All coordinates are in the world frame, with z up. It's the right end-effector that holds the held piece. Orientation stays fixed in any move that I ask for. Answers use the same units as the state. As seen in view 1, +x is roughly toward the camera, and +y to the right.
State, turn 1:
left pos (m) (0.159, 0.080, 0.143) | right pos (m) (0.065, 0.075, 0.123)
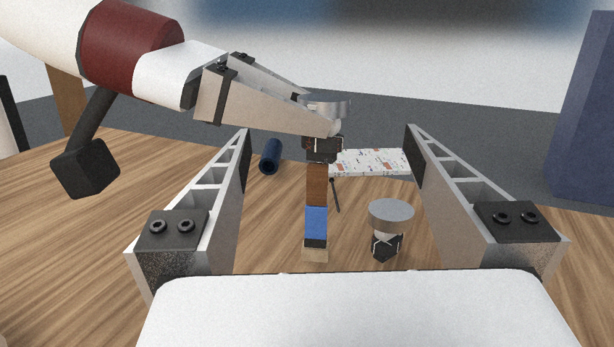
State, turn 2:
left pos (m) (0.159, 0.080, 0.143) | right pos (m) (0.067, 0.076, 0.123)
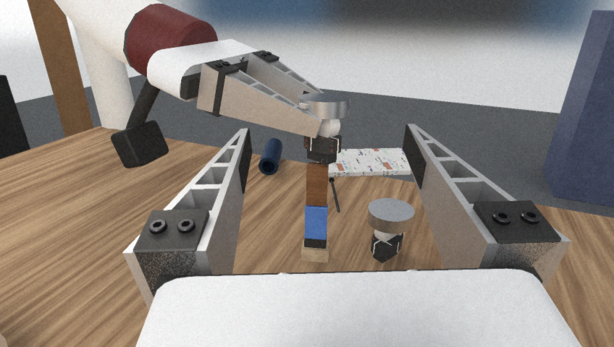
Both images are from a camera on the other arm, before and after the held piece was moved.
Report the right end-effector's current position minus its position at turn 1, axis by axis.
(0.002, 0.001, 0.000)
